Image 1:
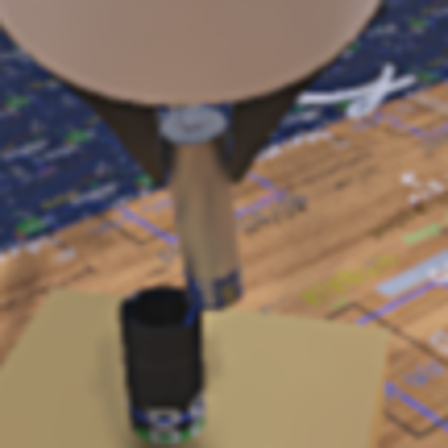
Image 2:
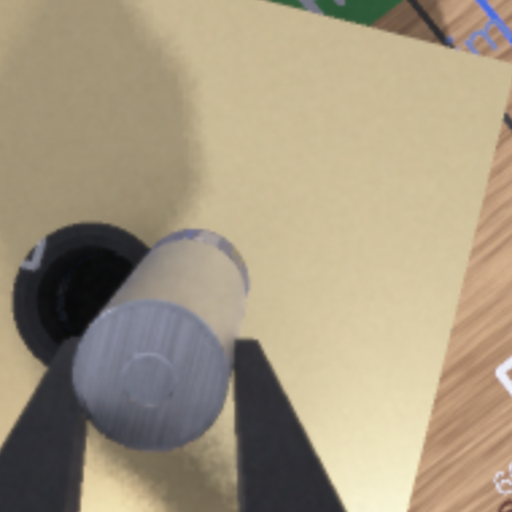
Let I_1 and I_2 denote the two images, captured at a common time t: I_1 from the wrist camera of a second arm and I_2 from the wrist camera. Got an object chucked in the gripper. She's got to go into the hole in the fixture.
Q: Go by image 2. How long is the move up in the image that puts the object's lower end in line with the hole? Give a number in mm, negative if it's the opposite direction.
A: -3.0

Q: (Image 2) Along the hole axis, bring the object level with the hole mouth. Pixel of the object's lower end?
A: (194, 282)

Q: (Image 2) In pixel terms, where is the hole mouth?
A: (90, 300)

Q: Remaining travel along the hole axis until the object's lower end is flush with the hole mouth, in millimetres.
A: 3.2 mm

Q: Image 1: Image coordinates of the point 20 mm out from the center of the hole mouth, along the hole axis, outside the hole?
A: (156, 253)

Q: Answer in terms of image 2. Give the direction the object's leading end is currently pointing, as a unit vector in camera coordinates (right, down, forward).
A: [0.08, -0.10, 0.99]

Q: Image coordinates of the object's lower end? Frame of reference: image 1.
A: (215, 291)

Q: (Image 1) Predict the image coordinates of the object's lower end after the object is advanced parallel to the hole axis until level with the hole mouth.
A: (215, 299)

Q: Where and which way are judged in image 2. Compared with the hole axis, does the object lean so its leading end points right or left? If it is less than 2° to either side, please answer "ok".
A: right

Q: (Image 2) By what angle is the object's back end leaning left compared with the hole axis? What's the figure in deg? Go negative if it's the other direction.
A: 4

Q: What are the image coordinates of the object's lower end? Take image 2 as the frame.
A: (194, 282)

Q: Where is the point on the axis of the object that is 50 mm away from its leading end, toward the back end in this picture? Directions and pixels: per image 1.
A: (198, 166)

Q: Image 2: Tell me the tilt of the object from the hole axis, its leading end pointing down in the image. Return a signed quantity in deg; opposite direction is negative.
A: -11

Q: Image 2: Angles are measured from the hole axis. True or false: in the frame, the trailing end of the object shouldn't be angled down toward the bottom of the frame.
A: True

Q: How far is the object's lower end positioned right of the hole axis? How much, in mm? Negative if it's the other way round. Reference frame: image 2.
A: 17.7

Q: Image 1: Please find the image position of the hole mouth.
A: (159, 306)

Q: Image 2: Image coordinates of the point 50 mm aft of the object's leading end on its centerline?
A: (163, 348)

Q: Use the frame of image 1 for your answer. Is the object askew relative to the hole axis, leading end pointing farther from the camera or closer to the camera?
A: farther

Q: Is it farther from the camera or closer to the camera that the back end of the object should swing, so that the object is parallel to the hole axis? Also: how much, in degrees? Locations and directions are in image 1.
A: farther, 10°

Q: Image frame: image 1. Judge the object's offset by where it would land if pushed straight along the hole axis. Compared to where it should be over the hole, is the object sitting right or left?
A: right

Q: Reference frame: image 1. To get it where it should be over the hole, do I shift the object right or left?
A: left
